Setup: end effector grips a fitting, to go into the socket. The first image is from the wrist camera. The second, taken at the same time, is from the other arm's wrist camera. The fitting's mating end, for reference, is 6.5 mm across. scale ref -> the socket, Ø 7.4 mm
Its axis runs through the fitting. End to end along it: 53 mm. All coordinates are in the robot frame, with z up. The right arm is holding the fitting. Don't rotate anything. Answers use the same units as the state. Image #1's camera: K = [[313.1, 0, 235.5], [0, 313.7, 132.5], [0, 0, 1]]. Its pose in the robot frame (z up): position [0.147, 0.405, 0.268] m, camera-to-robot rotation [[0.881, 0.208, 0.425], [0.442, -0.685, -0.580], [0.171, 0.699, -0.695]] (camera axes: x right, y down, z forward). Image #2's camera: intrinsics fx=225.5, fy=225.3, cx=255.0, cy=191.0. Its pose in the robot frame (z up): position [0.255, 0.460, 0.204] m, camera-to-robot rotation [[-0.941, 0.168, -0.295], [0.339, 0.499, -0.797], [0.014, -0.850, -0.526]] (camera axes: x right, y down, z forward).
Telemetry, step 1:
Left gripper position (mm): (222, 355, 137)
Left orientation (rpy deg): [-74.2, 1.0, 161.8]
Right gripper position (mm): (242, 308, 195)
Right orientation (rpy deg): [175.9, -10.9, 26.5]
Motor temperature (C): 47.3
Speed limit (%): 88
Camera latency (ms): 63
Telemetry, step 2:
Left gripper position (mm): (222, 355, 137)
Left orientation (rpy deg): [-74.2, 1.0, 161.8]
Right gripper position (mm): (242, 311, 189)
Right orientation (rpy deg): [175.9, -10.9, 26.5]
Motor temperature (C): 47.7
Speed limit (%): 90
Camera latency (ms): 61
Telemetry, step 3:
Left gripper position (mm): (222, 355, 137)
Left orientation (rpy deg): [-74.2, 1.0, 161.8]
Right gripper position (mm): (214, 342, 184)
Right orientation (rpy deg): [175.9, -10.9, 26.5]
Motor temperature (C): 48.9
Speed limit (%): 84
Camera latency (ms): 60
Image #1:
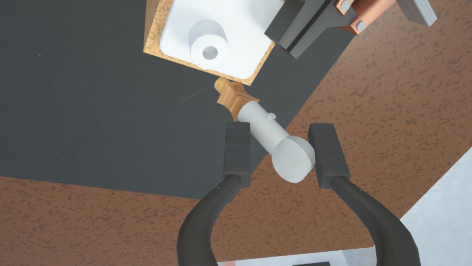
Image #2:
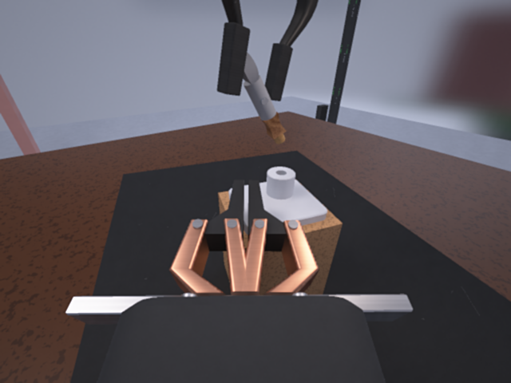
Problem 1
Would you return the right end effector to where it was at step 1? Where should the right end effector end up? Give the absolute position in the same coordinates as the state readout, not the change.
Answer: (242, 308, 195)
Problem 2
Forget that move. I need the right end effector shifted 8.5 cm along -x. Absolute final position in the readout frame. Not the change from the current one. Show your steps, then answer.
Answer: Now at (214, 342, 184)
Move by (-85, 0, 0)
x: 214 - 85 = 129
y: 342 + 0 = 342
z: 184 + 0 = 184
Final answer: (129, 342, 184)
